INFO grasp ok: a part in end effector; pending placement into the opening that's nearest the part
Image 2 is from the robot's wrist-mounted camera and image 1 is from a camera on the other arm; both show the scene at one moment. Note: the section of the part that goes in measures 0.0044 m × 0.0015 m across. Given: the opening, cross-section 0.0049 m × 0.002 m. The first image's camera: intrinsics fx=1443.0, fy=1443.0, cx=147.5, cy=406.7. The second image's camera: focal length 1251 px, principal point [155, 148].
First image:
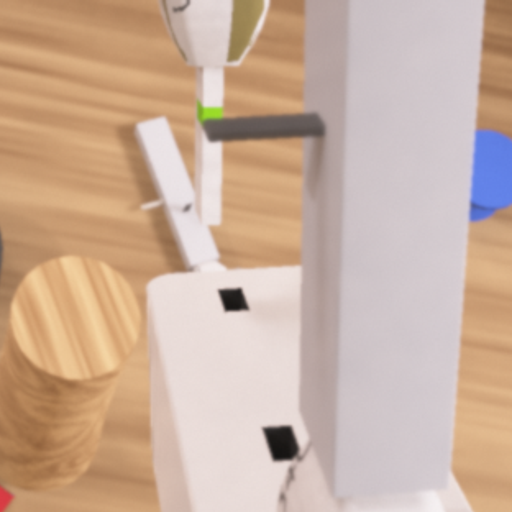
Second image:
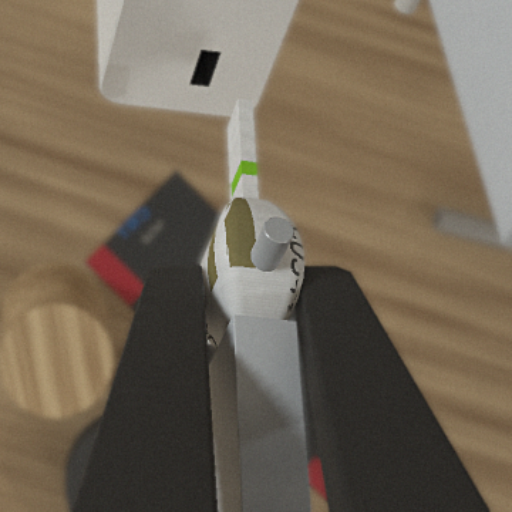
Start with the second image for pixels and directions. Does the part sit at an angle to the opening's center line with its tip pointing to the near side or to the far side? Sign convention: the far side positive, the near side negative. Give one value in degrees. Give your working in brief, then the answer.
Tip at [239, 113]
30 mm back along its center line: [254, 393]
If it were straight, that would be at [275, 380]
The difference has a component of 11.4 px to the far side
At about 6.51 px/mm, that's 11.4 / 6.51 = 1.8 mm
Its tail end leans asin(1.8 / 30) = 3° that way, so its tip points to the near side
Answer: -3

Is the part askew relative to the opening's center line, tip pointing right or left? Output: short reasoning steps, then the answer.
Tip at [239, 113]
30 mm back along its center line: [254, 393]
If it were straight, that would be at [275, 380]
The difference has a component of 22.8 px left
At about 12.35 px/mm, that's 22.8 / 12.35 = 1.8 mm
Its tail end leans asin(1.8 / 30) = 3° that way, so its tip points right
Answer: right

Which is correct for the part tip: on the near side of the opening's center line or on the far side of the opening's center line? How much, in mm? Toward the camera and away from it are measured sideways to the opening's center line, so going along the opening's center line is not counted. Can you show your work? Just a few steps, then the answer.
The second image: tip at [239, 113], opening at [205, 68]
The first image: tip at [207, 218], opening at [233, 299]
Let g be the gap along the axis, d the offset away from the second image's camera, and s the offset to the right in the second image
s ≈ 2.9 mm
In the second image it looks 4.7 mm out along the axis: 0.7 g + 0.72 d - 0.01 s = 4.7
In the first image it looks 6.4 mm out along the axis: 0.92 g + 0.35 d - 0.18 s = 6.4
Solving: g = 8.0 mm, d = -1.2 mm
Answer: near side, 1.2 mm

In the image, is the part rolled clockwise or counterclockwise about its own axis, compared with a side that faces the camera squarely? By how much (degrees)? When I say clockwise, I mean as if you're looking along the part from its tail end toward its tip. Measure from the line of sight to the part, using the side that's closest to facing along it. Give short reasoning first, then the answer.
Across its tip, its midline runs from [232, 112] to [247, 114]
Square to the camera, that would run from [232, 113] to [247, 112]
So it's rolled about 16° clockwise
Answer: clockwise, 16 degrees

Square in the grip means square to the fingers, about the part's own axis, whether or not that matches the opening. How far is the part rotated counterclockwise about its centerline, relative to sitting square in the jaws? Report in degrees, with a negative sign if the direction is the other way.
-12

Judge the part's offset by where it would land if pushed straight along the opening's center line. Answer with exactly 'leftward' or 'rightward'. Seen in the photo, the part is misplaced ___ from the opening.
rightward

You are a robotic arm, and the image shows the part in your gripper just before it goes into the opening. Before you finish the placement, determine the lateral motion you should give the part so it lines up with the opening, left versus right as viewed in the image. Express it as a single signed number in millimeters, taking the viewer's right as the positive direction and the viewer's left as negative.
-2.9 mm
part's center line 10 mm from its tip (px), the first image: [209, 89]
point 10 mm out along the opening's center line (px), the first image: [232, 183]
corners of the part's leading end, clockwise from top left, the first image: [194, 211], [212, 210], [220, 225], [201, 225]
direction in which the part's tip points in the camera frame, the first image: [0.00, 0.92, 0.38]
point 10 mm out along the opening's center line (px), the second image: [213, 140]
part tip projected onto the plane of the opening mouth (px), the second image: [232, 56]
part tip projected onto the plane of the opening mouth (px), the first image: [208, 311]

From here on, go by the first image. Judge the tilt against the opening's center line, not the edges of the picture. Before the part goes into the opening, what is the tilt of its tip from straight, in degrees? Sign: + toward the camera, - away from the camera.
+5°

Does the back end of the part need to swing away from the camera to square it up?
No

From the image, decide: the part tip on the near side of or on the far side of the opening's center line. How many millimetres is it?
near side, 2.3 mm

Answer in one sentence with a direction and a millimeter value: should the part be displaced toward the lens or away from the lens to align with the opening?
It should be displaced 2.3 mm away from the lens.
